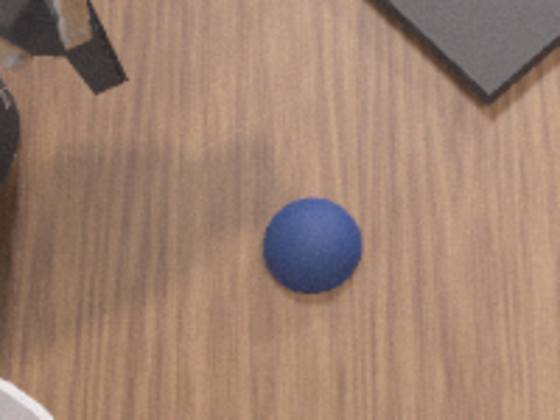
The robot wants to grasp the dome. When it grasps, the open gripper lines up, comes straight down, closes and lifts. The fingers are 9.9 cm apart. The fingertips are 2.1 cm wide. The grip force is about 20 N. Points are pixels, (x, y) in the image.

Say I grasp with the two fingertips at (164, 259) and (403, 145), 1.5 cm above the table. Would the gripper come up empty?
Yes.
